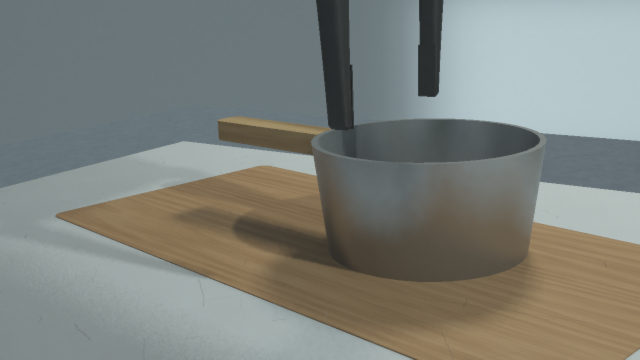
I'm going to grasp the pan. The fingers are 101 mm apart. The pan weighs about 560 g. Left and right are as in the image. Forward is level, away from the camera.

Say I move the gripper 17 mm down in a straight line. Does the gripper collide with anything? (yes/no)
no
